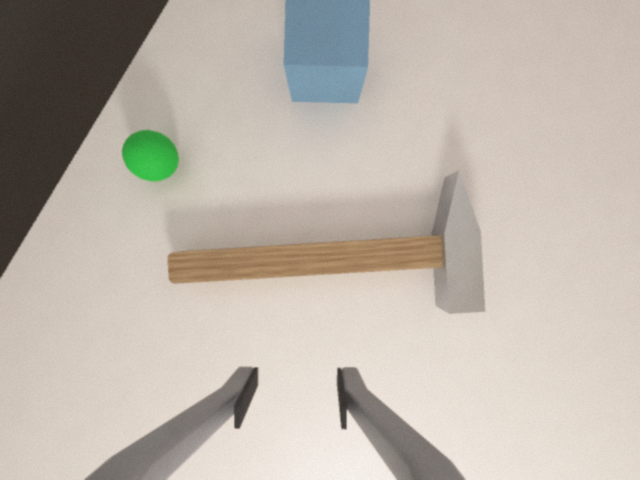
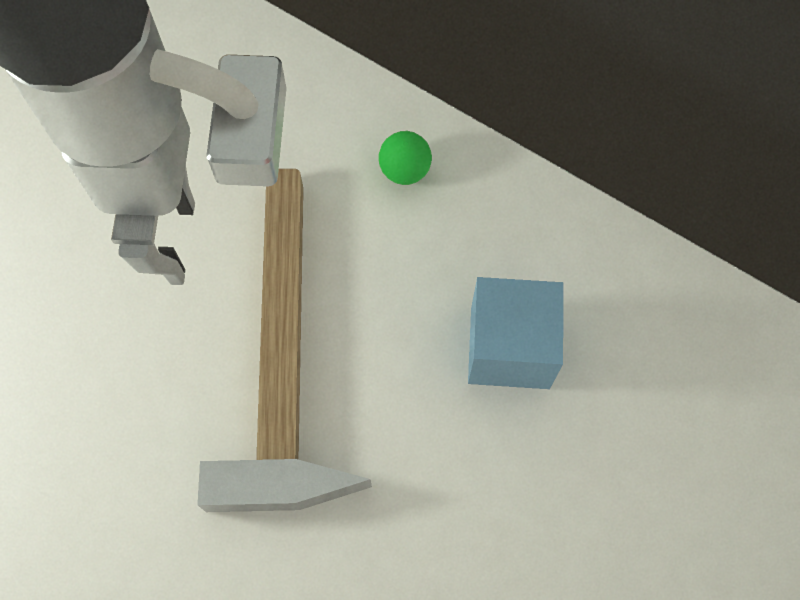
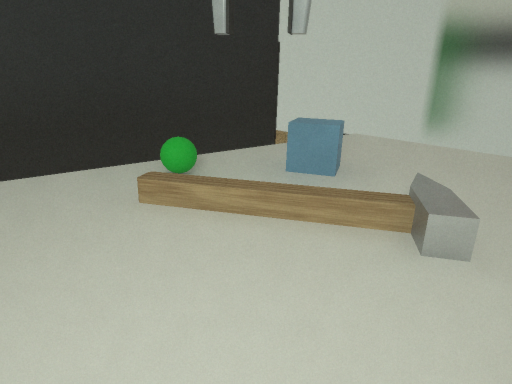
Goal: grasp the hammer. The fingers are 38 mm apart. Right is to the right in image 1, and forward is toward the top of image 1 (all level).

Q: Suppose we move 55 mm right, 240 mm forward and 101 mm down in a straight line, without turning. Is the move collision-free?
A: No.
